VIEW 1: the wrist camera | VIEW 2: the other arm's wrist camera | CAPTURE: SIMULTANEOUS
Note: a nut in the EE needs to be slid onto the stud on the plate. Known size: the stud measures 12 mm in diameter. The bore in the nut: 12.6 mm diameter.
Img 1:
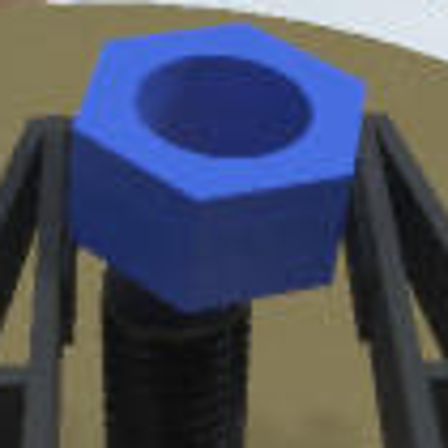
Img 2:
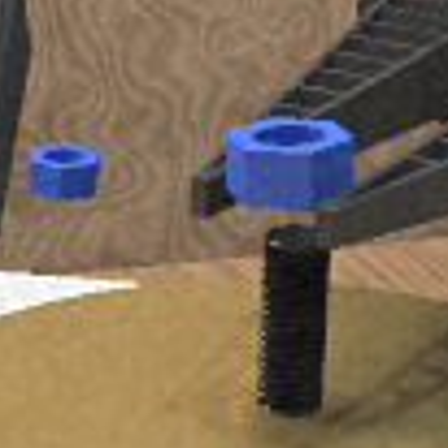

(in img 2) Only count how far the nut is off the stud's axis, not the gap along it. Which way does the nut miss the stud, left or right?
left

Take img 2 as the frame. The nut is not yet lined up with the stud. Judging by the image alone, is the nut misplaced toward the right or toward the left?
Toward the left

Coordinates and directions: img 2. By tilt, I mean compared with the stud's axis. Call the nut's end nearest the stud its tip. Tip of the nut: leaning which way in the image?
Right

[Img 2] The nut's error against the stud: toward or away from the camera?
Away

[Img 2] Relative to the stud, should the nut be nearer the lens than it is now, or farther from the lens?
Nearer

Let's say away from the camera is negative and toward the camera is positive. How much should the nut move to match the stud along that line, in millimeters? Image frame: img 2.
+2.0 mm
